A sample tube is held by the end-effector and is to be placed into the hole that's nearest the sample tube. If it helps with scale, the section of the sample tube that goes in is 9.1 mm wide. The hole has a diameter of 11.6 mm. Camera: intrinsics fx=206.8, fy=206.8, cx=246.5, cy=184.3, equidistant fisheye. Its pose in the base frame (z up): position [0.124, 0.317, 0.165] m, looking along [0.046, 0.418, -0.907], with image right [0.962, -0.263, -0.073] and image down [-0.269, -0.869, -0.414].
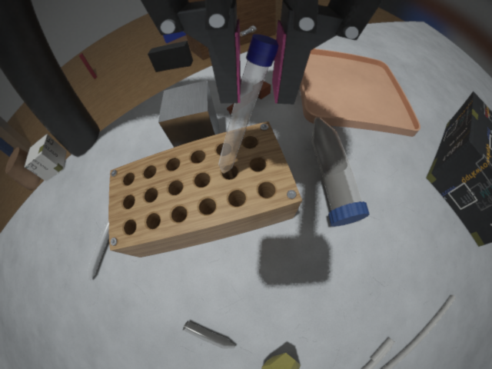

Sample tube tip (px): (223,171)
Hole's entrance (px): (229,171)
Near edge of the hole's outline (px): (232,178)
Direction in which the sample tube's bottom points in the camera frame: [-0.26, 0.52, 0.82]
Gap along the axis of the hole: 2.7 mm
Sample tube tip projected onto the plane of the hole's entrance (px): (224,173)
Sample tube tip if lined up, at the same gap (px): (229,169)
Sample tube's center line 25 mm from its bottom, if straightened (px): (216,150)
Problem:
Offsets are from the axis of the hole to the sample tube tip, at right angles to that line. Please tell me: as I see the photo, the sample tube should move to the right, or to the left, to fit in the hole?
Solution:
To the right
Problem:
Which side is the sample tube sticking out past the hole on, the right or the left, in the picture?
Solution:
left
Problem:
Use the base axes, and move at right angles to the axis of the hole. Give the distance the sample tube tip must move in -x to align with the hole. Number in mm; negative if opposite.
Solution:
-3.9
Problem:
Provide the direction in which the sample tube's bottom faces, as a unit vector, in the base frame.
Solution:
[-0.35, -0.04, -0.94]
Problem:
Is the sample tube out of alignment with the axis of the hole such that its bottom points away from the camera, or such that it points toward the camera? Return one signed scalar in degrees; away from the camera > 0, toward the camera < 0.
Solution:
-1
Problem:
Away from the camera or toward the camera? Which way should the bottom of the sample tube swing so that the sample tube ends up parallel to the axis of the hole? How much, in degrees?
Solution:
Away, 1 deg
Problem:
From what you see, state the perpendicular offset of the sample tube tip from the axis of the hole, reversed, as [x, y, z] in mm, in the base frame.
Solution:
[3.9, 0.6, 0.0]
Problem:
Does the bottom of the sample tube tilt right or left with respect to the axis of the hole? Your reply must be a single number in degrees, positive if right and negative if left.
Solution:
-21
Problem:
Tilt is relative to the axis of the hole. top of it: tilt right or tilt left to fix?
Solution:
left
